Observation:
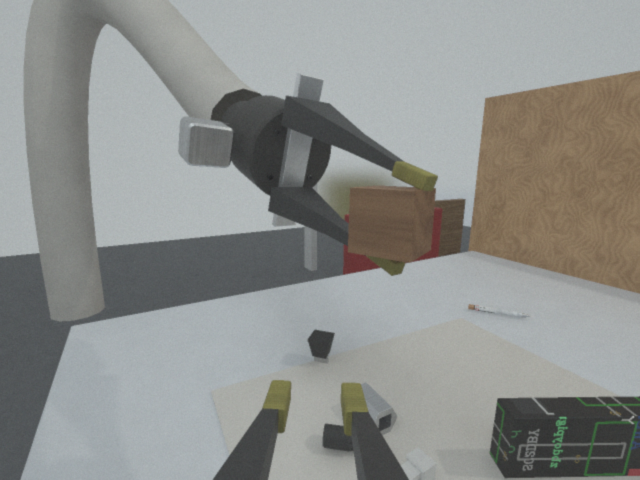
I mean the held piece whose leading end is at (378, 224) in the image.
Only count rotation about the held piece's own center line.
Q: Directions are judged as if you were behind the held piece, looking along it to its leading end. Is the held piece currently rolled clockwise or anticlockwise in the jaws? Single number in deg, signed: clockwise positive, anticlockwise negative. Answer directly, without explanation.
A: 17

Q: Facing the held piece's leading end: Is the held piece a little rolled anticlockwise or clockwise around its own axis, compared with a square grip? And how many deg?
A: Anticlockwise, 17°
